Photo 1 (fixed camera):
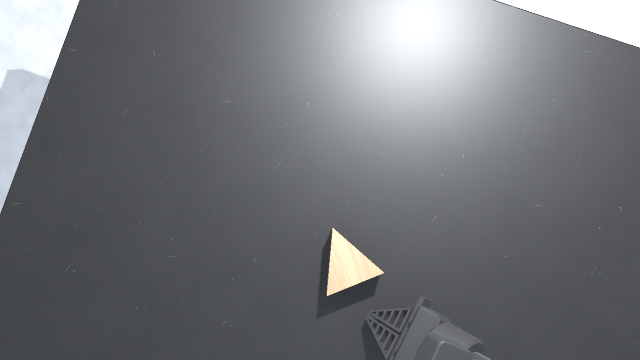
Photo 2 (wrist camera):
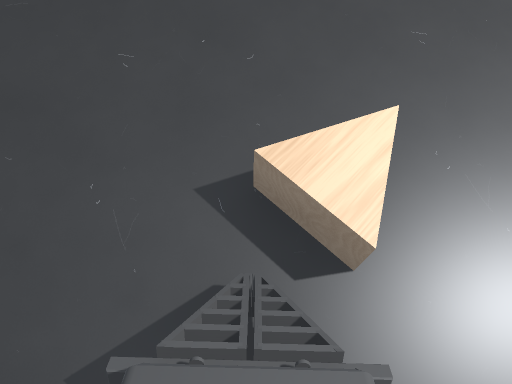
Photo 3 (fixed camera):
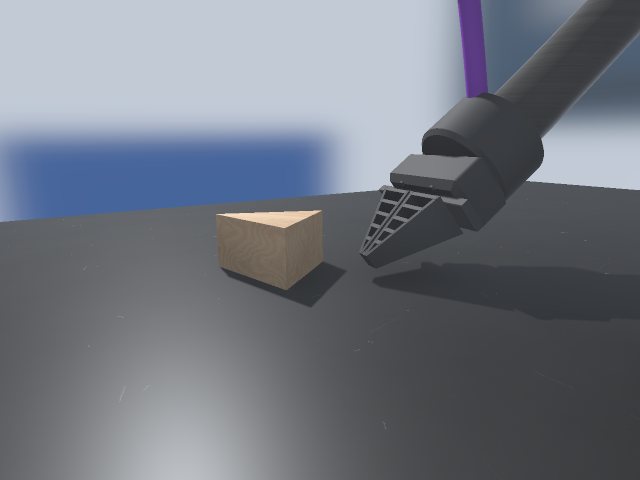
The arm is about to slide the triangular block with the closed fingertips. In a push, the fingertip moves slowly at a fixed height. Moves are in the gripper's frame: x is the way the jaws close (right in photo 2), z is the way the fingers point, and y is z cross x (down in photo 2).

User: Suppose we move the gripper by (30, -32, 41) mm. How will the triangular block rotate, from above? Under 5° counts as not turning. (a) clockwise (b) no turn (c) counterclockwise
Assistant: a

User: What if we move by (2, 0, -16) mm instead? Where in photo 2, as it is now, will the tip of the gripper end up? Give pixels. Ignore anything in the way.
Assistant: (257, 307)

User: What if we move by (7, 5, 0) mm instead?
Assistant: (267, 291)
